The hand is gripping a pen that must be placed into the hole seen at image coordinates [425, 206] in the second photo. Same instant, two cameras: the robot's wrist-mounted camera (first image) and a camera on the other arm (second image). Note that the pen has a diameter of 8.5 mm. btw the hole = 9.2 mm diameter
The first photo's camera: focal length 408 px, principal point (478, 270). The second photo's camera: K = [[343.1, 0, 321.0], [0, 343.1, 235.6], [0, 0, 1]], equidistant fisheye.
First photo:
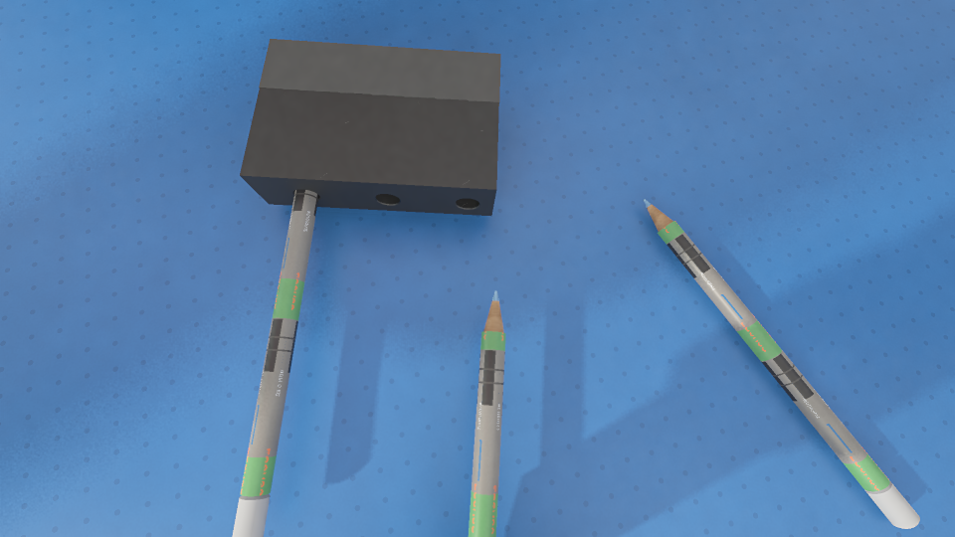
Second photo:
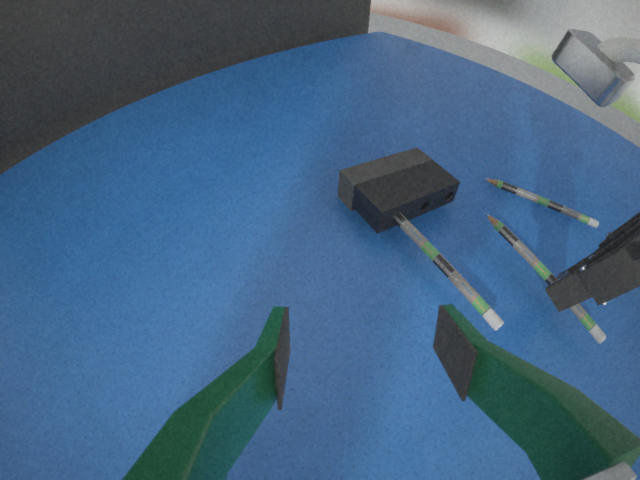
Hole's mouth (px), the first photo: (387, 199)
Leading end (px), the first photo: (496, 291)
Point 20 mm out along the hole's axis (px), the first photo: (382, 248)
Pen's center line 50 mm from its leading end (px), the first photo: (487, 441)
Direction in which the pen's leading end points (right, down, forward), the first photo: [0.07, -0.96, 0.27]
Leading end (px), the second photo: (485, 213)
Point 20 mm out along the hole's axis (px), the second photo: (440, 220)
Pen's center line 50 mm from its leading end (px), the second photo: (525, 252)
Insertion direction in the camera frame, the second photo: [-0.49, -0.65, 0.58]
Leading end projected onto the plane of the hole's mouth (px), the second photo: (458, 189)
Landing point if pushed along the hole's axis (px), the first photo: (498, 202)
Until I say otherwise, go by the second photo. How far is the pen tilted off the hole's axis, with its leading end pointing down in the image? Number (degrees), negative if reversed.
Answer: -1.7
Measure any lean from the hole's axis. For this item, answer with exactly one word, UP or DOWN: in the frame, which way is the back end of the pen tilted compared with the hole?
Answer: DOWN
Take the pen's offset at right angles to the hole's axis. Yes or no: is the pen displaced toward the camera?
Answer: No
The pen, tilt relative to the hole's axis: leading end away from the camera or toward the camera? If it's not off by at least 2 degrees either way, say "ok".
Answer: ok
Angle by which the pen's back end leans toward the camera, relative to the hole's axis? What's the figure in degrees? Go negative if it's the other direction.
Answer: 0.9
